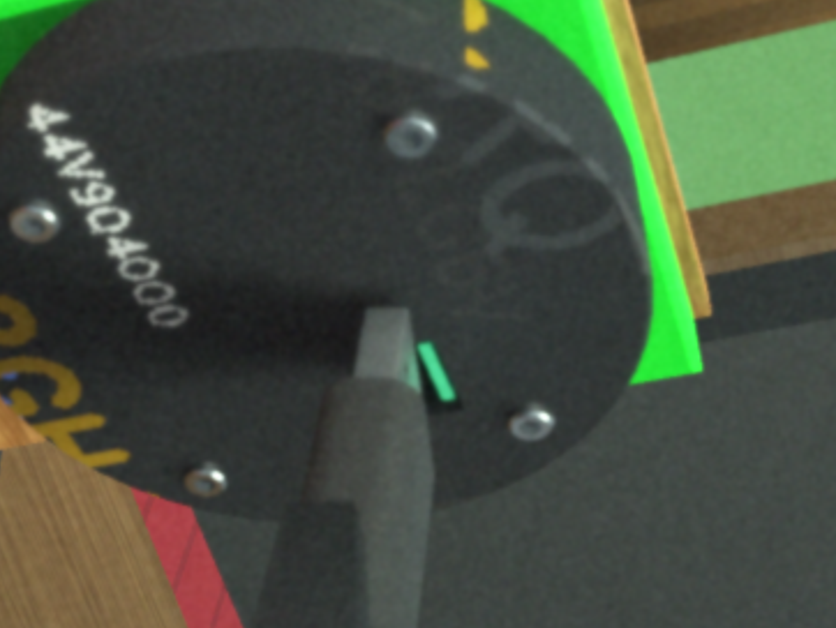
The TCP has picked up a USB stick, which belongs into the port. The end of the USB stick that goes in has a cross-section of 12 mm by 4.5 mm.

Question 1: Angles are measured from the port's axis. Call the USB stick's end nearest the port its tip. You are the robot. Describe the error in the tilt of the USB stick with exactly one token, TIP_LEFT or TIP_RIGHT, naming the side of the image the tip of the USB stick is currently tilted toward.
TIP_RIGHT

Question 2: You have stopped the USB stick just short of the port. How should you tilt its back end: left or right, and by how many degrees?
Right, 5°

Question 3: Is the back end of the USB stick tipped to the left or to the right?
left

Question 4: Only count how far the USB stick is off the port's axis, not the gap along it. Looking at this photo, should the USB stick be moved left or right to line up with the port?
It should be moved right.

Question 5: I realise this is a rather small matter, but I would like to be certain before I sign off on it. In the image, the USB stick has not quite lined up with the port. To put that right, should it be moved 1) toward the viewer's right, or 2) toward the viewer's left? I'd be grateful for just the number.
1

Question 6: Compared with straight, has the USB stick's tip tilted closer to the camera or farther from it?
Farther from the camera.

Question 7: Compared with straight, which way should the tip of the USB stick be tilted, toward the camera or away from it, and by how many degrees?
Toward the camera, 6°

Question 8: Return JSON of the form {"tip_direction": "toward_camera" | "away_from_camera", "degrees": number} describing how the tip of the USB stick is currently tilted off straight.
{"tip_direction": "away_from_camera", "degrees": 6}

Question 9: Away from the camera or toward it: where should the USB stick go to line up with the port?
Away from it

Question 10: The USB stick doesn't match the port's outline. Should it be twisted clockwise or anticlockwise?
anticlockwise

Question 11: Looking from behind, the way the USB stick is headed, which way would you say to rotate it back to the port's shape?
Counterclockwise.

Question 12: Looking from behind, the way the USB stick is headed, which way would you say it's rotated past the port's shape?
Clockwise.
